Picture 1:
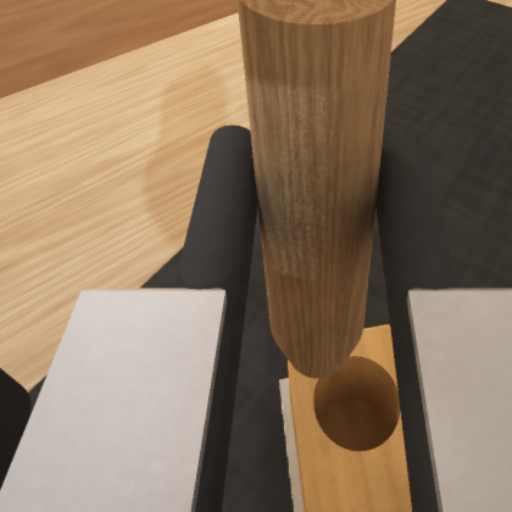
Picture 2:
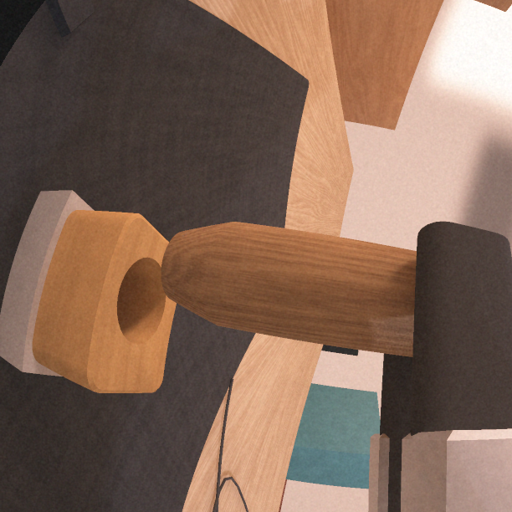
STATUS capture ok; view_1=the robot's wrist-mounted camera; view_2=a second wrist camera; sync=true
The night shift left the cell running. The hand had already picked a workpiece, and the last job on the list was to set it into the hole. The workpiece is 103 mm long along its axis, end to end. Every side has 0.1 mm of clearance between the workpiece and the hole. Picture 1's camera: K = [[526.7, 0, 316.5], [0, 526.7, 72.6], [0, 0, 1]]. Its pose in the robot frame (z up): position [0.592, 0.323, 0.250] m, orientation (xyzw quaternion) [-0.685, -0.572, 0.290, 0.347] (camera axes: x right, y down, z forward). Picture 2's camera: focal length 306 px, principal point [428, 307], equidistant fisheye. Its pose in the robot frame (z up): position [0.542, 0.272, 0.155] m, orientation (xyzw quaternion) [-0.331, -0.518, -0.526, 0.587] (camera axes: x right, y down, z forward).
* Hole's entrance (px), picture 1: [356, 400]
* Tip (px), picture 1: [317, 345]
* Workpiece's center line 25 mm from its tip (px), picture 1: [317, 291]
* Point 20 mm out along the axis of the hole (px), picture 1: [360, 364]
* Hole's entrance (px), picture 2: [143, 301]
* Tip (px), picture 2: [180, 266]
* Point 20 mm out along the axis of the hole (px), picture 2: [201, 313]
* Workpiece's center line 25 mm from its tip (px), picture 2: [275, 281]
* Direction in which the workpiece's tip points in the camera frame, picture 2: [-0.96, -0.16, -0.24]
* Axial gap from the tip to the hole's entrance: 15.7 mm
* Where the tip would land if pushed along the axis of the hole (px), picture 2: [134, 258]
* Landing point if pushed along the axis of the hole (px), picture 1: [317, 374]
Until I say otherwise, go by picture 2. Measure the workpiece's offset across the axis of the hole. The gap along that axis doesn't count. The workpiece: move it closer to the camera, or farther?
Farther
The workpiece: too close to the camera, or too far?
Too close
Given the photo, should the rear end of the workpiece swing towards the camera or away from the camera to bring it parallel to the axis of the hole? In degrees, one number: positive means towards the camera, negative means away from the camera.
0
